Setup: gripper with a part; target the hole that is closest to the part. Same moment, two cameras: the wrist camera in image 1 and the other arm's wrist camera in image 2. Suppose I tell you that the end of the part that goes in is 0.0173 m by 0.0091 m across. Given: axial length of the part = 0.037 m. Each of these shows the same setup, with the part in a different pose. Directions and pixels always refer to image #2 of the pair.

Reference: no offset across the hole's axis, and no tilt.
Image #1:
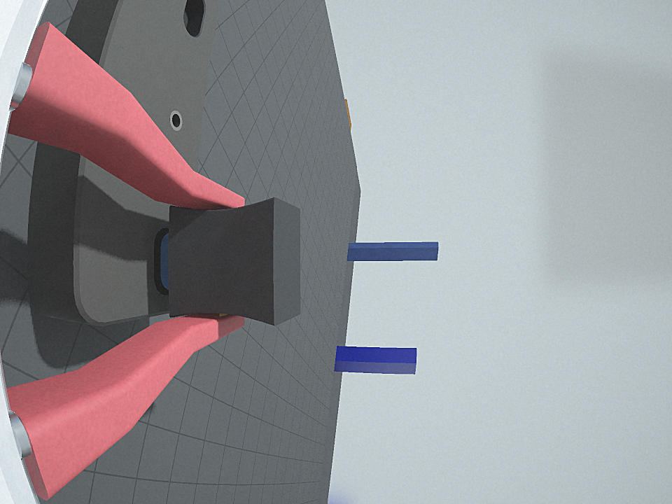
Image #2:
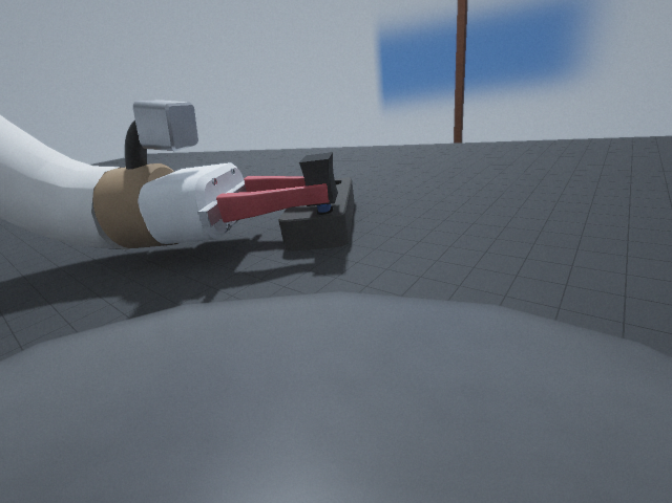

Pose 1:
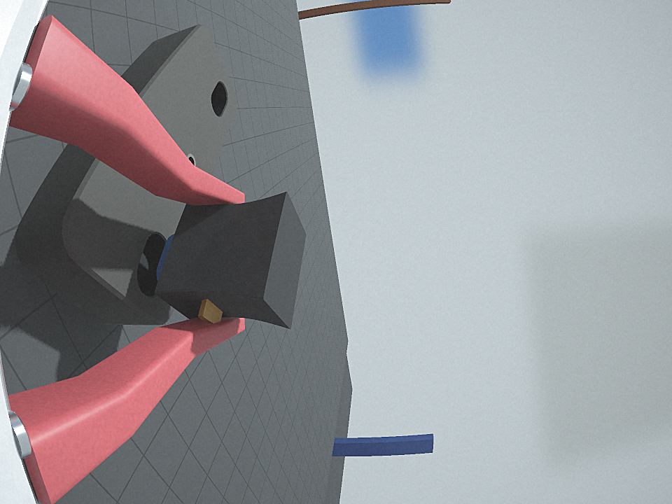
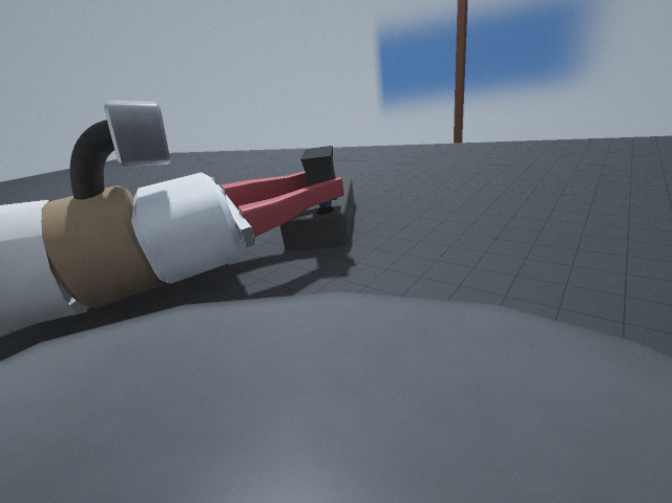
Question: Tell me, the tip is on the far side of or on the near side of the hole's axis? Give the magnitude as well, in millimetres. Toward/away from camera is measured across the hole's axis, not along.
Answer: Far side, 1.2 mm
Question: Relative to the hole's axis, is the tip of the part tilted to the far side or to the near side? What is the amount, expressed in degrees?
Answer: Far side, 5.3 degrees
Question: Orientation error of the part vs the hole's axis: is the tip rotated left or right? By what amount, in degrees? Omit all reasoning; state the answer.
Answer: Right, 0.8 degrees
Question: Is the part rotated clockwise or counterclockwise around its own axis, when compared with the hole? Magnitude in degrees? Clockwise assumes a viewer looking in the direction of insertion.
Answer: Counterclockwise, 2.5 degrees
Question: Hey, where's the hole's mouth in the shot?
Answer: (324, 210)
